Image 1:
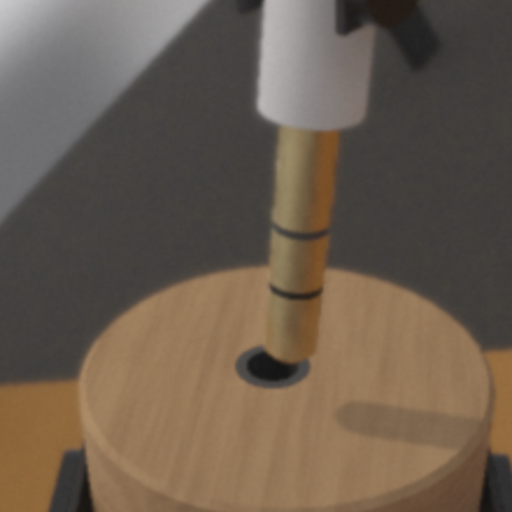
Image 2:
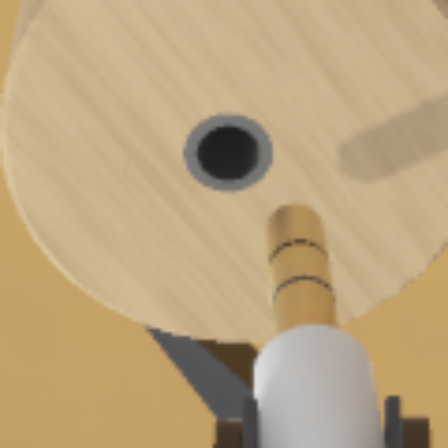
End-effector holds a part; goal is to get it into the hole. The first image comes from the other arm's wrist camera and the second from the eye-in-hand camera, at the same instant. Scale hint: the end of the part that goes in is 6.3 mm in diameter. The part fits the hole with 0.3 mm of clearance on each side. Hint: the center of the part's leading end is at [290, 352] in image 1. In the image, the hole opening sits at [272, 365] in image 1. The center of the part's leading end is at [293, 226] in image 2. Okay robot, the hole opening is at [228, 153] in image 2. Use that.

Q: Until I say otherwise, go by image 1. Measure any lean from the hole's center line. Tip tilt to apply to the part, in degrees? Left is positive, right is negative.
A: -4°

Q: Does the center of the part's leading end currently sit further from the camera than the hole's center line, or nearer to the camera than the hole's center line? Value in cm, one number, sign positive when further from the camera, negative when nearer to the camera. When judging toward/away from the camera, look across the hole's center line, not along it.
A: -0.8

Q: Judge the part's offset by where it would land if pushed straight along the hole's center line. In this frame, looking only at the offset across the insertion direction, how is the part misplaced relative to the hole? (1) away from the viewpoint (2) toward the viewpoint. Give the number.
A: 2

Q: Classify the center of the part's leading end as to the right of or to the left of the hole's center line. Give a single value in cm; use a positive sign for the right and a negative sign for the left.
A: 0.2

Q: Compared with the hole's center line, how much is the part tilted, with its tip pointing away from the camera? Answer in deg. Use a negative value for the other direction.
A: -3

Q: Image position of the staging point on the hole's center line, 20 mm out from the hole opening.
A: [272, 229]

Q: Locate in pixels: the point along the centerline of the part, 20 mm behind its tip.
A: [303, 198]

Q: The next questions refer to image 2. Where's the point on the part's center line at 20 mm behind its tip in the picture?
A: [305, 321]

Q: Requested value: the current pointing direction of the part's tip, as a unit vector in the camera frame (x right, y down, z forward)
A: [-0.05, -0.53, 0.85]

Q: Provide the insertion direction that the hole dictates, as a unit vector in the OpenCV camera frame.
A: [-0.03, -0.60, 0.80]

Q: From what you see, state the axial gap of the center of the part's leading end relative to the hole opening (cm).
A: 0.8

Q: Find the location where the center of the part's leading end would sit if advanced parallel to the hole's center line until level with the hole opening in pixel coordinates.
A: [290, 188]

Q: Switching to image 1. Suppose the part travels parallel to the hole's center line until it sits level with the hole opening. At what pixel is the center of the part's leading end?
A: [289, 403]

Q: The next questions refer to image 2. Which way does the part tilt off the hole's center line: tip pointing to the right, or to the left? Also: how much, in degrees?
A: 1 degree left

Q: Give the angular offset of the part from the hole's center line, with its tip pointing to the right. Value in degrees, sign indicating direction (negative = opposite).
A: -1
